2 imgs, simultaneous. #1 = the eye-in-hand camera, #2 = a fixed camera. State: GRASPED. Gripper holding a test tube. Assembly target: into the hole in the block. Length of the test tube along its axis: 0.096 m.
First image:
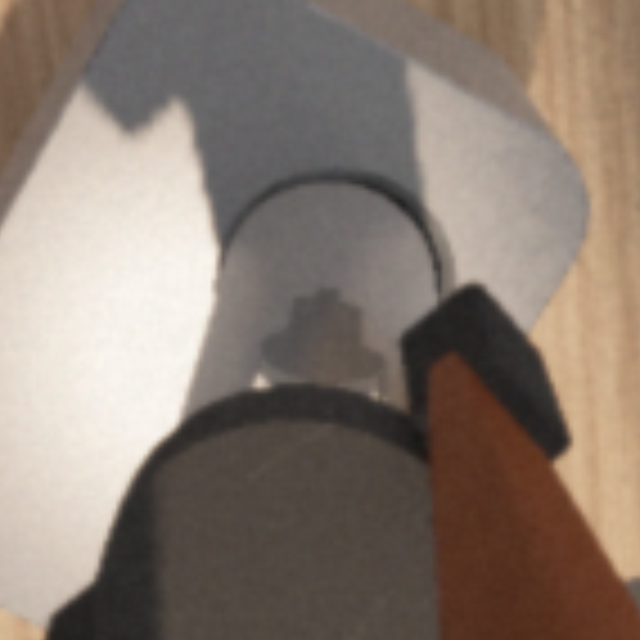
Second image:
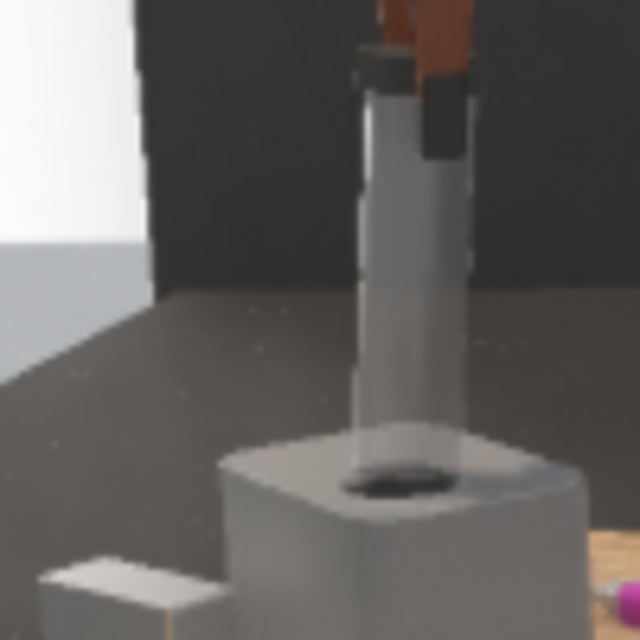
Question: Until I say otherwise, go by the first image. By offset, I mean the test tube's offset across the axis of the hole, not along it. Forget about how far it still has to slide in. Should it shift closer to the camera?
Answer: No
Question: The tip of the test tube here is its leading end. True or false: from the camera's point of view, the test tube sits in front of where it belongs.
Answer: True
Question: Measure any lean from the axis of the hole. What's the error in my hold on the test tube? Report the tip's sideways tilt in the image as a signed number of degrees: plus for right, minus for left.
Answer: 4°
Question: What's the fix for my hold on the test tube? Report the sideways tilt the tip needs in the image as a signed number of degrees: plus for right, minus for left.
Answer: -4°
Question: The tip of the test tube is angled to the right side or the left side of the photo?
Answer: It is angled to the right side.
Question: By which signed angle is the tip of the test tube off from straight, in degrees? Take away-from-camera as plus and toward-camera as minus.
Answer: +4°
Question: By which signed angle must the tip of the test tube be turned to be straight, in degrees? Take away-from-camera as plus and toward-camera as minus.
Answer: -4°
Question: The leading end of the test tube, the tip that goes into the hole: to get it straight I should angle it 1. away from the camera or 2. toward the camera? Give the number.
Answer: 2
